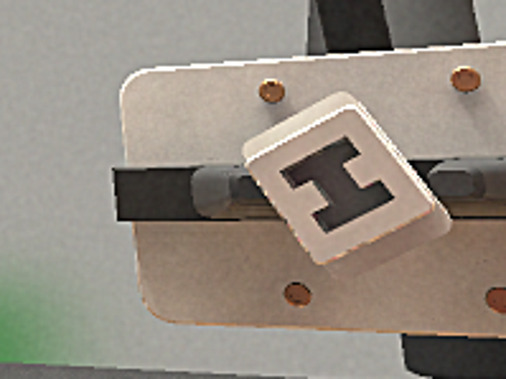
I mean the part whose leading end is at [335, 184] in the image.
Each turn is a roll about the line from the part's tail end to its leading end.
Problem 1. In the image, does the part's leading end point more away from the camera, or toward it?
toward
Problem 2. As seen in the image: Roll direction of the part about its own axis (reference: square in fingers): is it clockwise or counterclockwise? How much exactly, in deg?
28 deg counterclockwise
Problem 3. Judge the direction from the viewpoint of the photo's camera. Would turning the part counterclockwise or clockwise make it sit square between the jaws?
clockwise
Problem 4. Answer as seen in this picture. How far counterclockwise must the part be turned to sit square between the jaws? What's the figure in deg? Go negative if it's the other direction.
-28
